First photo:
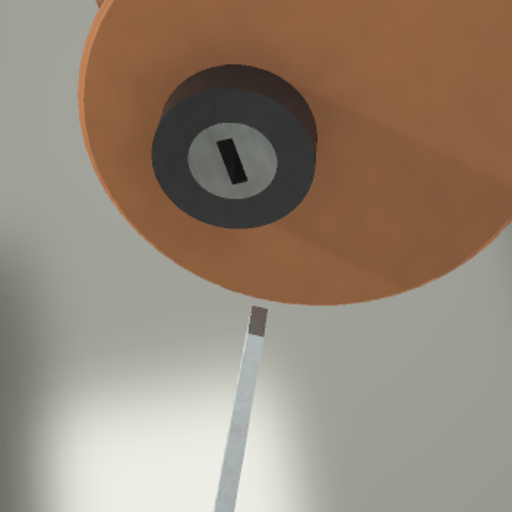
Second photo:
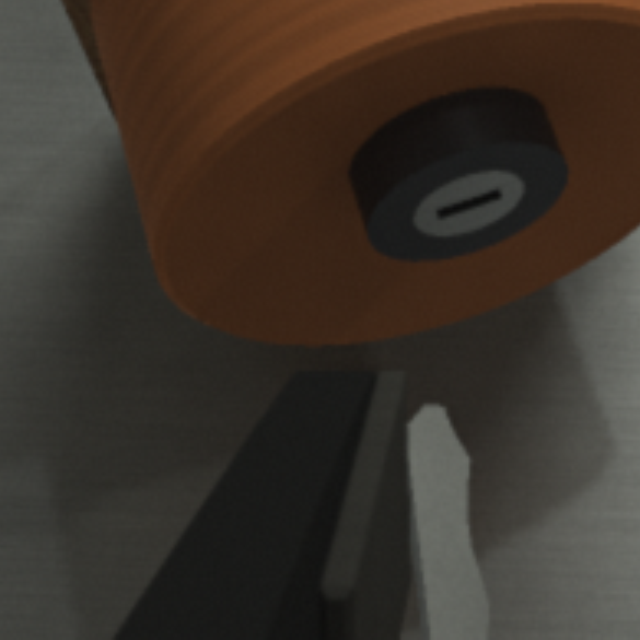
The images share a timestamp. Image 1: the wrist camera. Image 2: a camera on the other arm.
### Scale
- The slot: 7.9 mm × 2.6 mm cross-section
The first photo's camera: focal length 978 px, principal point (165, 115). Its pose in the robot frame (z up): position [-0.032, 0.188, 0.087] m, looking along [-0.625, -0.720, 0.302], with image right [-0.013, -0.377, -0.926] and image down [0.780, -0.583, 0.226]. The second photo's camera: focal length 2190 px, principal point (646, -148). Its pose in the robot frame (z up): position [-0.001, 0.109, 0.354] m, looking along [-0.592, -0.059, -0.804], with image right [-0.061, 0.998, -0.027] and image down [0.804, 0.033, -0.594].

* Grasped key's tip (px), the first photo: (258, 312)
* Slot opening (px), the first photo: (232, 161)
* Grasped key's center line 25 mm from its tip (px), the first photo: (228, 481)
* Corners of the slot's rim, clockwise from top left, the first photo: (215, 141), (232, 137), (248, 181), (232, 184)
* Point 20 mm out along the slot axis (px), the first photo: (216, 240)
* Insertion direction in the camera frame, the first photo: [0.16, -0.48, 0.86]
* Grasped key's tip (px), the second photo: (430, 410)
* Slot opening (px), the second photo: (469, 203)
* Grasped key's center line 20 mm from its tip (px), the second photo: (452, 579)
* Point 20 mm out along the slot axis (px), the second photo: (522, 353)
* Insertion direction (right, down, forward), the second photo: [-0.34, -0.75, 0.57]
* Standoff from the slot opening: 22 mm
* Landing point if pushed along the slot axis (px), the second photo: (377, 245)
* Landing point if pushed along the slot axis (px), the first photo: (270, 220)

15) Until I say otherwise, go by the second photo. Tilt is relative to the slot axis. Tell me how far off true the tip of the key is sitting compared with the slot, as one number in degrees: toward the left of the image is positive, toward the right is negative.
-9°

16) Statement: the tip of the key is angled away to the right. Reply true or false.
true

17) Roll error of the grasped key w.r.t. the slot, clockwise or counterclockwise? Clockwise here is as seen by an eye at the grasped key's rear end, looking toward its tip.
Clockwise

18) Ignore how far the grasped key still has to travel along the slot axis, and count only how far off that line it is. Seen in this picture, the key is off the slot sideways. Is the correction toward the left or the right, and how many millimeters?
Toward the right, 12 mm

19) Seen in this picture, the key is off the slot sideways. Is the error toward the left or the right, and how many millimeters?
Toward the left, 12 mm

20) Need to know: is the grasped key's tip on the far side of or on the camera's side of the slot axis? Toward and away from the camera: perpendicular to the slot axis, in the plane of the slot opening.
Far side

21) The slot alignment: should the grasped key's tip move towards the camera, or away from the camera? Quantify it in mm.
Towards, 2 mm

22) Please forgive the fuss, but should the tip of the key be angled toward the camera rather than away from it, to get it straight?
Yes
